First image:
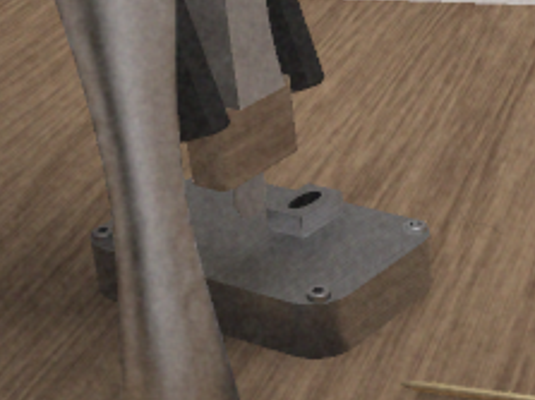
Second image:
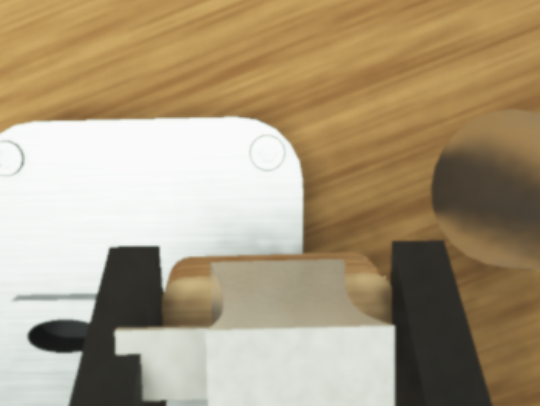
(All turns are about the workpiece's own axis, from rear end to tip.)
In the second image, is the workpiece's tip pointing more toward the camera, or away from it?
Away
